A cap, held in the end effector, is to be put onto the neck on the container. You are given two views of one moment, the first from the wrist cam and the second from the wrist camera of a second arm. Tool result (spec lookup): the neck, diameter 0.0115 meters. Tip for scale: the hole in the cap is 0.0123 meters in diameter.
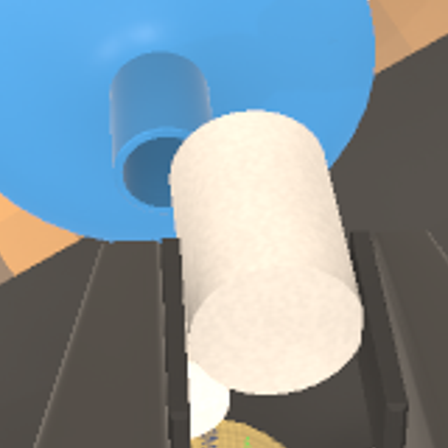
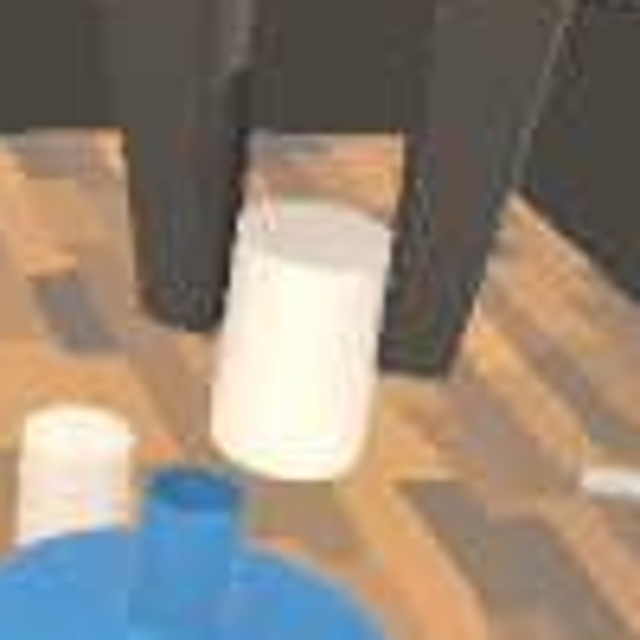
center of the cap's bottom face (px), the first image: [247, 173]
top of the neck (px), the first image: [165, 172]
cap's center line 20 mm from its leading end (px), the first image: [271, 302]
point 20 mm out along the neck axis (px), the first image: [175, 289]
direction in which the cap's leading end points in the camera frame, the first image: [-0.11, -0.64, 0.76]
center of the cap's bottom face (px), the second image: [285, 439]
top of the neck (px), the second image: [193, 490]
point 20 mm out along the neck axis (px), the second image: [214, 322]
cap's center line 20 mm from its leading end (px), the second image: [313, 271]
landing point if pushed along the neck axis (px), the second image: [276, 491]
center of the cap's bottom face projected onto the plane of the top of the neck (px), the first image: [242, 138]
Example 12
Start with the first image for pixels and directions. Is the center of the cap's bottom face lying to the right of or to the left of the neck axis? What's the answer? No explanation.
right
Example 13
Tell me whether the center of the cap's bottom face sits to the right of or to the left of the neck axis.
right
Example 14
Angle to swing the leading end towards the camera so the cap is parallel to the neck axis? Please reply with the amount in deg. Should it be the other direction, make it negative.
-3
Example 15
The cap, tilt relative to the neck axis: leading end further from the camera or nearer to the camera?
nearer
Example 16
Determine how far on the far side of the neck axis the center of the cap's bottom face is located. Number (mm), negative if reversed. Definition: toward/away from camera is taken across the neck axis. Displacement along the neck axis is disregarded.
-3
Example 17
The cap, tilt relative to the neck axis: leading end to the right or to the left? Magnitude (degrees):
left, 1 degree
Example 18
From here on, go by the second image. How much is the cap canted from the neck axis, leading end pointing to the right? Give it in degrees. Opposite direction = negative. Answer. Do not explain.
-1
